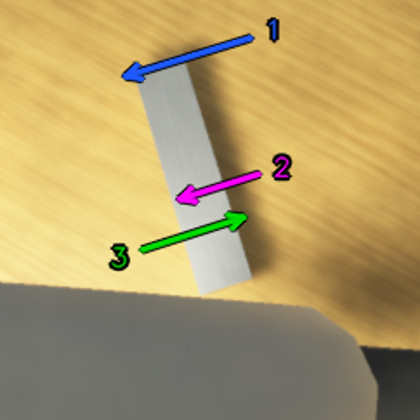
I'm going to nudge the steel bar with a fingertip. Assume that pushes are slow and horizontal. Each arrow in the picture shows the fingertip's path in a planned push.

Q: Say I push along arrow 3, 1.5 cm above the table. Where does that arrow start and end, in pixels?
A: From (142, 249) to (243, 217)

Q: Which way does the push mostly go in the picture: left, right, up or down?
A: right

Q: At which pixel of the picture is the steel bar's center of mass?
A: (193, 174)

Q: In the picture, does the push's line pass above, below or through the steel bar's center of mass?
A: Below it

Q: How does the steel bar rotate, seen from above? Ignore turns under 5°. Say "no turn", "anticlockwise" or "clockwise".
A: anticlockwise
